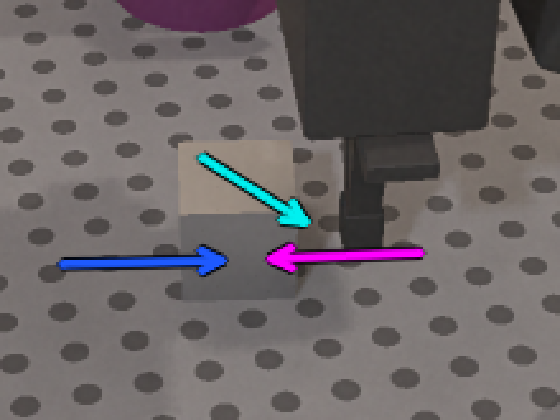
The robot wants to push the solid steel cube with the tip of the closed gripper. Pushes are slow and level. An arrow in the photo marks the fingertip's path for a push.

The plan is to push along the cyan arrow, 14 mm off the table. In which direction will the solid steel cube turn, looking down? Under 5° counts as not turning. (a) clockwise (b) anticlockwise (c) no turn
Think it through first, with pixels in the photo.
The push goes from [202, 157] to [304, 221].
In the photo, it goes mostly right.
The center of mass is at [236, 220]. Projected to the push's height, it's at [236, 230].
The push's line passes above the center of mass.
Pushing right, above the center of mass, turns it clockwise.
Answer: a
